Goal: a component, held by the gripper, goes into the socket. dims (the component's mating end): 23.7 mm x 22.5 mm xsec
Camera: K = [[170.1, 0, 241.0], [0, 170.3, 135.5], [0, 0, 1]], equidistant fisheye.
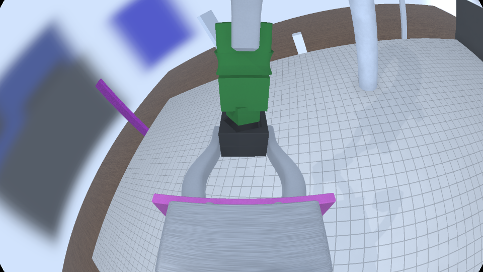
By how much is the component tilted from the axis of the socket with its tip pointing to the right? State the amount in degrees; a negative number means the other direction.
0

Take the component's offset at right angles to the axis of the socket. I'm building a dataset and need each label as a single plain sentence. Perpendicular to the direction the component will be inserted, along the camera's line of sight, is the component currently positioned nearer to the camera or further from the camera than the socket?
It is positioned nearer to the camera.

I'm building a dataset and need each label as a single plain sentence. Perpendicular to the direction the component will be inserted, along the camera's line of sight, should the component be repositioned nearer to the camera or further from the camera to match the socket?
It should be repositioned further from the camera.

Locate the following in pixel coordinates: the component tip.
(244, 115)

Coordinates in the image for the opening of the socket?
(243, 119)

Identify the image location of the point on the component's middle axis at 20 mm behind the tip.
(244, 89)

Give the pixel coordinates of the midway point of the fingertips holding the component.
(244, 46)

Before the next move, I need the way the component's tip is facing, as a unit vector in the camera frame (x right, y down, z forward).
[0.01, 0.75, 0.66]

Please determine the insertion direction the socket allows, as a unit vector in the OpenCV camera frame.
[0.01, 0.75, 0.66]

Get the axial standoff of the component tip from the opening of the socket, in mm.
7

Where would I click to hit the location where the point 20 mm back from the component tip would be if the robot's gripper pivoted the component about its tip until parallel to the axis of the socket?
(243, 89)
